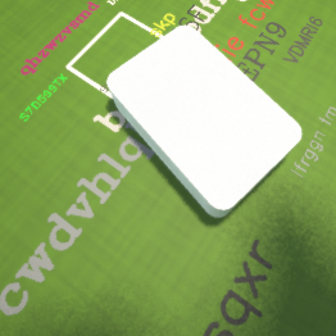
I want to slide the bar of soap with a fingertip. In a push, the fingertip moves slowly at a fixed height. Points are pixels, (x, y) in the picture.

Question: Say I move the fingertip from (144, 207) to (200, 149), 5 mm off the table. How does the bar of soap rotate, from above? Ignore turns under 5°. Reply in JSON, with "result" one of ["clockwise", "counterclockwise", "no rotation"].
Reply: {"result": "counterclockwise"}
